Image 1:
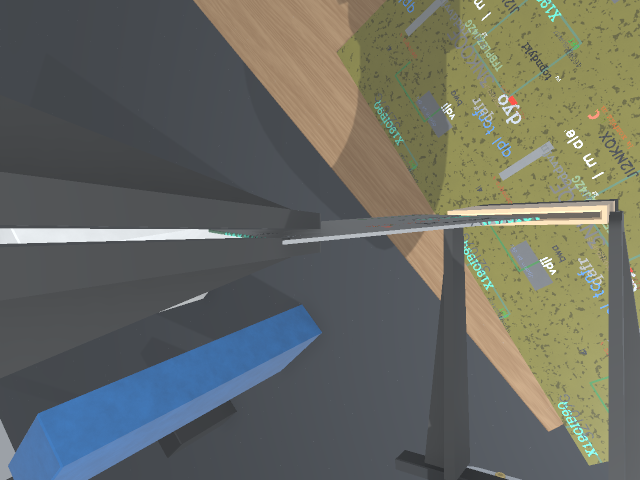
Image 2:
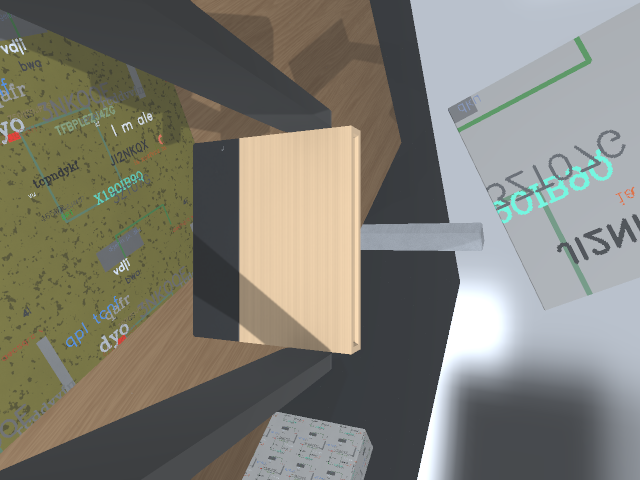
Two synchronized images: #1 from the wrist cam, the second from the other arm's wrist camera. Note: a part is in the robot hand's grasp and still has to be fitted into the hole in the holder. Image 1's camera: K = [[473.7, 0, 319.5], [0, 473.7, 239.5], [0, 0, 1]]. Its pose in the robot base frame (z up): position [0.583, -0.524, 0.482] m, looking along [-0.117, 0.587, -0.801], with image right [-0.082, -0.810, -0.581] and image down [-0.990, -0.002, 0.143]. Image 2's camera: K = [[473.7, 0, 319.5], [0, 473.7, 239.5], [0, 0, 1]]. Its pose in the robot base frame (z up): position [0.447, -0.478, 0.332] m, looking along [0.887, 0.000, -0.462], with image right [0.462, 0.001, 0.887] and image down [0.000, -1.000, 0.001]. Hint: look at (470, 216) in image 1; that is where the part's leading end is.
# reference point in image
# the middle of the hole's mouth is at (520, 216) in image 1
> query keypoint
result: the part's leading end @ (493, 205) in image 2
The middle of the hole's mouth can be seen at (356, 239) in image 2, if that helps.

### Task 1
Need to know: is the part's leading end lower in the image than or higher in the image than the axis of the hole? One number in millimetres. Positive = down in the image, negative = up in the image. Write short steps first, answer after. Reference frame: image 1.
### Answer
Tip at (470, 216), hole at (520, 216)
Gap along the axis ≈ 34.5 mm
Pushed straight in, it lands at (498, 210)
Its miss has a component of 5.3 px up in the image
Scale that way ≈ 2.46 px/mm
Offset = 5.3 / 2.46 = 2.2 mm
So: -2.2

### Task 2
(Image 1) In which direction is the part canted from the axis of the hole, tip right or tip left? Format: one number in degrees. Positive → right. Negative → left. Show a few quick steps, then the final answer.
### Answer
Tip at (470, 216)
50 mm back along its center line: (352, 226)
If it were straight, that would be at (409, 230)
The difference has a component of 64.2 px left
At about 3.13 px/mm, that's 64.2 / 3.13 = 20.5 mm
Its rear end leans asin(20.5 / 50) = 24° that way, so its tip points right
So: 24

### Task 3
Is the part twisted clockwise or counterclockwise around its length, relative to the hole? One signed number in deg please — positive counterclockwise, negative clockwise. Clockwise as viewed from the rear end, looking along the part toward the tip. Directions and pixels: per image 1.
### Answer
-1

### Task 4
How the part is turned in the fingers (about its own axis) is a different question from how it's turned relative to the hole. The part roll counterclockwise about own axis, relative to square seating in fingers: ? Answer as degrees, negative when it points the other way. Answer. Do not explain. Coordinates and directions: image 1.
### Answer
-3
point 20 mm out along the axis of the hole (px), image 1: (506, 220)
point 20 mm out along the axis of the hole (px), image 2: (430, 239)
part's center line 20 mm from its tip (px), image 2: (579, 166)
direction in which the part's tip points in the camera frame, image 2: [-0.83, 0.41, 0.38]
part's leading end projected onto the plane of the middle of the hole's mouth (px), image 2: (359, 209)
